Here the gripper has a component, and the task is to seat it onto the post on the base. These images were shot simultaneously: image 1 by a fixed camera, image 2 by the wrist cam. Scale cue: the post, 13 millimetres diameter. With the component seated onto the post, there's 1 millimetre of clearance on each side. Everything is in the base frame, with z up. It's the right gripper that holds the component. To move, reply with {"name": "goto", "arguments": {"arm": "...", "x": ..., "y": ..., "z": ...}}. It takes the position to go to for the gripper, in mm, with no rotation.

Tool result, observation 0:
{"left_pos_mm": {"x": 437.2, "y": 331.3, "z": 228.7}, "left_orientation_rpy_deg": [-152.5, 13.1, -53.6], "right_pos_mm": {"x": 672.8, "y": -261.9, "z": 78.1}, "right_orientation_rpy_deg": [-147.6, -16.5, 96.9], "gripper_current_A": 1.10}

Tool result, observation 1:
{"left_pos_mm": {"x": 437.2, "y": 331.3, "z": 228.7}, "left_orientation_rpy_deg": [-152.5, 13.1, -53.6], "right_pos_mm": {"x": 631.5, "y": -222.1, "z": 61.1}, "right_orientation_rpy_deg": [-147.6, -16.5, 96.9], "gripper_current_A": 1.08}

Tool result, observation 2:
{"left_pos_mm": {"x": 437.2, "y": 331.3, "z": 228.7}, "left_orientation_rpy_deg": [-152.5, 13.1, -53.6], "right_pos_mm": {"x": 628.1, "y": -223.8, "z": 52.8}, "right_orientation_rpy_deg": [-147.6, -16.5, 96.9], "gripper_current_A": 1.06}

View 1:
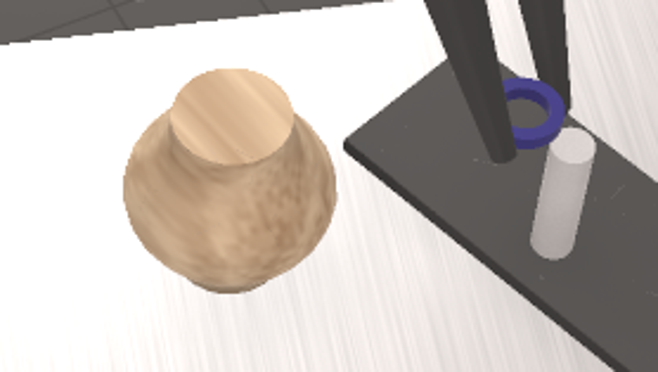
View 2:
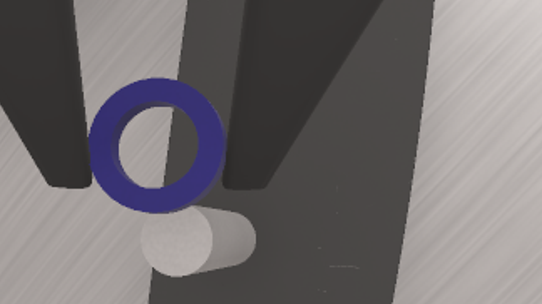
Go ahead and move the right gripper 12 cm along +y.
{"name": "goto", "arguments": {"arm": "right", "x": 628.1, "y": -103.8, "z": 52.8}}
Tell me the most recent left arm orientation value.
[-152.5, 13.1, -53.6]
